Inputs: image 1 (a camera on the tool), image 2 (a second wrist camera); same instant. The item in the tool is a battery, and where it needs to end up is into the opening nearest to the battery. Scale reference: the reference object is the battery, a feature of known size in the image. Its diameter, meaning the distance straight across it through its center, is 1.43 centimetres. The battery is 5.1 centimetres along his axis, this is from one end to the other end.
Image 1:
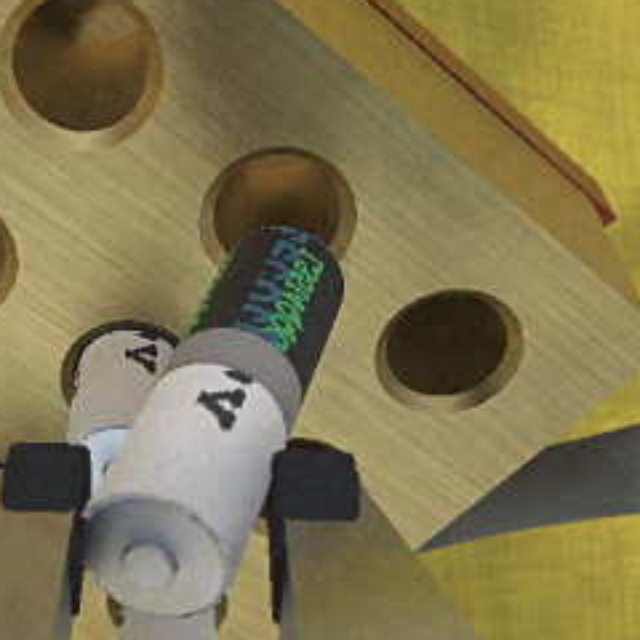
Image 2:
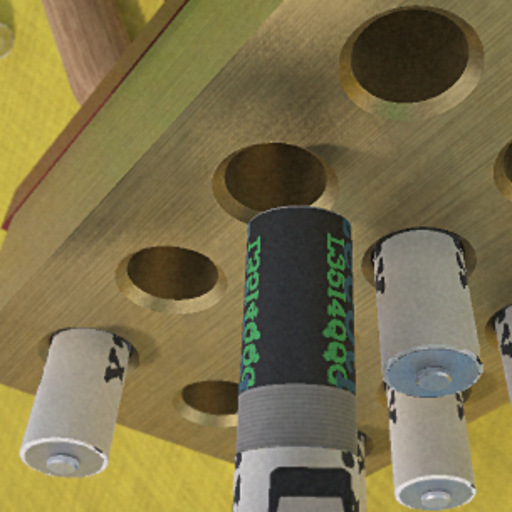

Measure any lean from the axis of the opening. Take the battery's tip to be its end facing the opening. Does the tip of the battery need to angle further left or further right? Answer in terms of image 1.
Further left
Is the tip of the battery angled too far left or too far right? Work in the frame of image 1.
Too far right
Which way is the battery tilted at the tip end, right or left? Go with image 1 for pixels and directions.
Right
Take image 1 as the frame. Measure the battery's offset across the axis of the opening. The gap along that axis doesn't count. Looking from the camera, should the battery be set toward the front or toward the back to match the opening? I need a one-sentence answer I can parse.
It should be set toward the front.
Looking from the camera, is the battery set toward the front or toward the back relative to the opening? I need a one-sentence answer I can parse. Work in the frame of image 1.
It is set toward the back.
